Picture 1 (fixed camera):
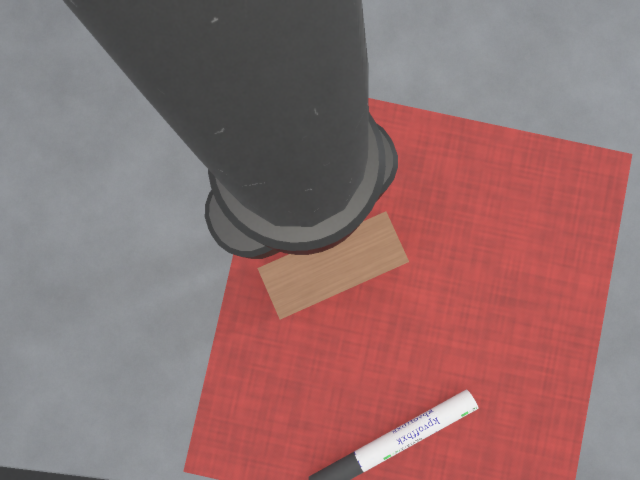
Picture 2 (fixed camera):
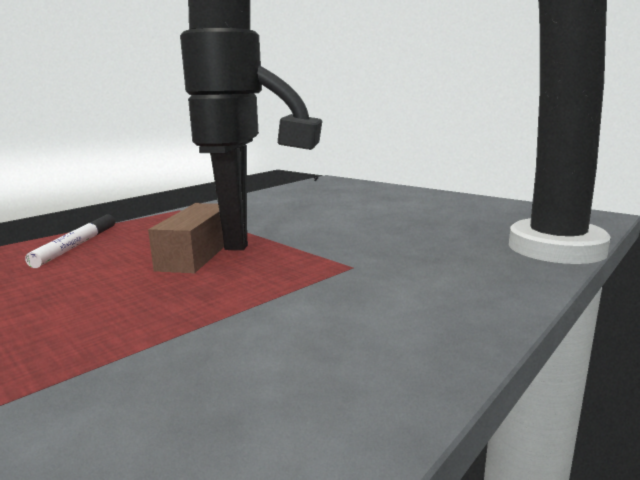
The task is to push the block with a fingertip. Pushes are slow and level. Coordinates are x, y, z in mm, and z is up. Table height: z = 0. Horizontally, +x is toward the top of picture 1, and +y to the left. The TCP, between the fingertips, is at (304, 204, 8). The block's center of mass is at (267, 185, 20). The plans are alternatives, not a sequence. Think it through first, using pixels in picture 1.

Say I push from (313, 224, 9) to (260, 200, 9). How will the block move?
Center of mass: (332, 265)
Path: (283, 207) to (312, 274)
Looking along the push, its line passes 17 mm right of the center of mass.
Pushing on the right turns it counterclockwise.
Answer: It slides, and turns counterclockwise by about 25° (seen from above).

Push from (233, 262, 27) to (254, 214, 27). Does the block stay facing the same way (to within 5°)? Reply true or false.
Center of mass: (332, 265)
Path: (229, 310) to (294, 282)
The line of the push goes through the center of mass.
That leaves almost no lever to turn it.
Answer: true

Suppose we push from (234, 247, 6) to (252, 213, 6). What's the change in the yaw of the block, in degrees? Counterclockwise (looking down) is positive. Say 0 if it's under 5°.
Center of mass: (332, 265)
Path: (254, 307) to (296, 284)
The line of the push goes through the center of mass.
That leaves almost no lever to turn it.
Answer: 0

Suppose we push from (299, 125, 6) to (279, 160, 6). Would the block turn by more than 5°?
Center of mass: (332, 265)
Path: (406, 225) to (362, 249)
Looking along the push, its line passes 1 mm left of the center of mass.
That leaves almost no lever to turn it.
Answer: No

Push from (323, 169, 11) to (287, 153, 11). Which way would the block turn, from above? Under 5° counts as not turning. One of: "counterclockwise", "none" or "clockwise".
Center of mass: (332, 265)
Path: (352, 194) to (372, 239)
Looking along the push, its line passes 38 mm left of the center of mass.
Pushing on the left turns it clockwise.
Answer: clockwise

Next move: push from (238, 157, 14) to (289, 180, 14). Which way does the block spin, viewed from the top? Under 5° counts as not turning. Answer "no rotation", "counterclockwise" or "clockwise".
Center of mass: (332, 265)
Path: (368, 302) to (339, 236)
Looking along the push, its line passes 14 mm right of the center of mass.
Pushing on the right turns it counterclockwise.
Answer: counterclockwise
